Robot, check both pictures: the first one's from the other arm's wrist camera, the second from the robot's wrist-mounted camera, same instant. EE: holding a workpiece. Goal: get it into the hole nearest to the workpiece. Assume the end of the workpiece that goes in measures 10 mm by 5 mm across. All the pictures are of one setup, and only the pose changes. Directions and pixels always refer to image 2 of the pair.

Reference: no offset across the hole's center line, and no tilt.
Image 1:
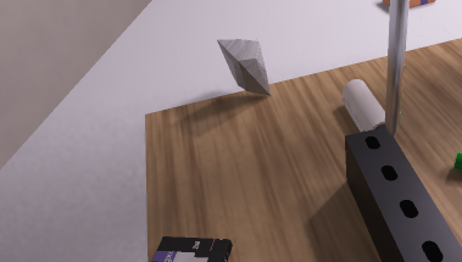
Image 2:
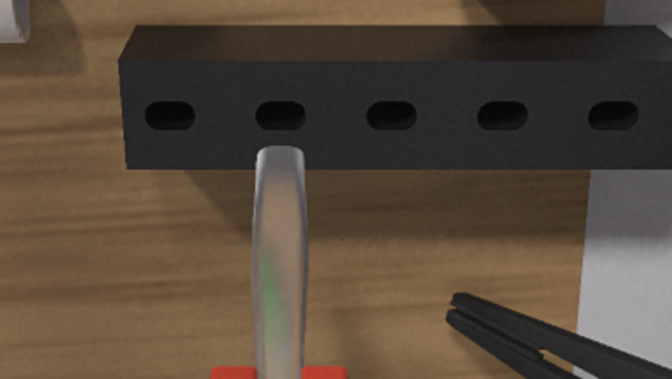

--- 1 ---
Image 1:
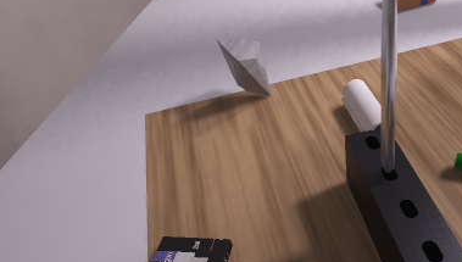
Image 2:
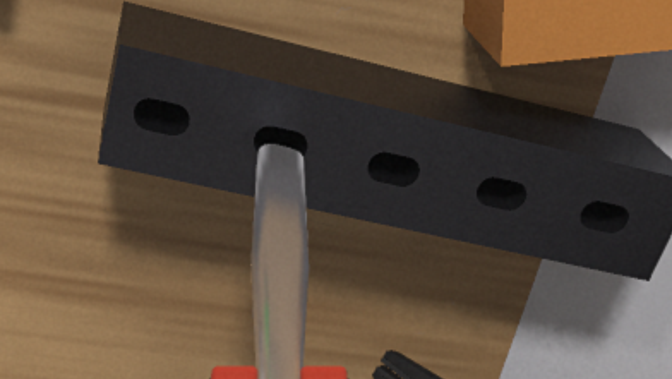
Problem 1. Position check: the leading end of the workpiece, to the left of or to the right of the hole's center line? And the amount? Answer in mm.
Left, 0.5 mm
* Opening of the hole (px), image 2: (280, 144)
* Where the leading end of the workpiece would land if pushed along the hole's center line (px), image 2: (279, 148)
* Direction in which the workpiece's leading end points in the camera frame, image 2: [0.00, -0.52, 0.85]
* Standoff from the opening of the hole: 2.6 mm
